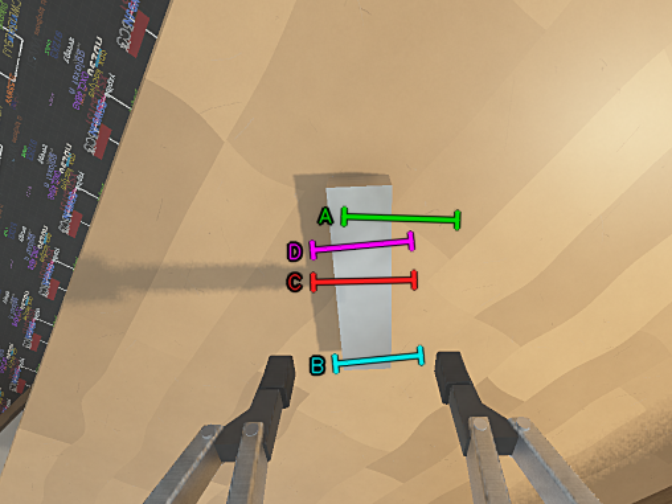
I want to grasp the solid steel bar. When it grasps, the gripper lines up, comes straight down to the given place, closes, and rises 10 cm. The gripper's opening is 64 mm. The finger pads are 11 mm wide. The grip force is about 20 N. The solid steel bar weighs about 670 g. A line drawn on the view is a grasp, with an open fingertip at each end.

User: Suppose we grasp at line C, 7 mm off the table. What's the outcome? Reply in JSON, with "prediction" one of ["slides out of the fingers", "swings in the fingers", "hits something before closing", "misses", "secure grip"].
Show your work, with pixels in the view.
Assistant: Open fingertips: (313, 282) and (414, 279)
Way in: clear.
The fingers overlap it by 13 mm from their tips.
Width at the pads: 32 mm
Once gripped, the pads press on it head-on.
Weight: about 670 g
Center of mass: (363, 283), 1 mm horizontally from the middle of where it's gripped
The pads can hold that.
Answer: {"prediction": "secure grip"}
